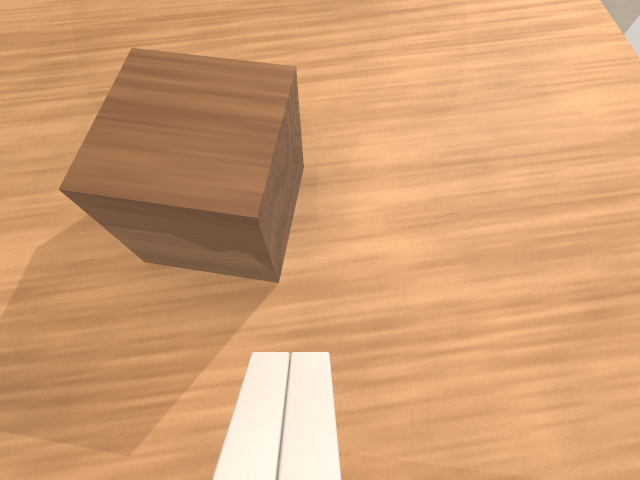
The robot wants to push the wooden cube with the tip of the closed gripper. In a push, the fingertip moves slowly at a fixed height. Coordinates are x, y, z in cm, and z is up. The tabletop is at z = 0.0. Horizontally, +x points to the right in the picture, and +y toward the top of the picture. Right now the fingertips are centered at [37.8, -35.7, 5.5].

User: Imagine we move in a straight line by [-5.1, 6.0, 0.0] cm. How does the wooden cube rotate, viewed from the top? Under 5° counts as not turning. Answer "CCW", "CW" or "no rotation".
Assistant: CW

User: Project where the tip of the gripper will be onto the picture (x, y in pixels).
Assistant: [134, 184]

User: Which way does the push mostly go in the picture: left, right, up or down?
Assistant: up

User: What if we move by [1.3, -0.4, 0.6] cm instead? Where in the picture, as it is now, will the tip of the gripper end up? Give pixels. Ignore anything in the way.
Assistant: [347, 405]

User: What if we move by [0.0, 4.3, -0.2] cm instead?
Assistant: [297, 236]
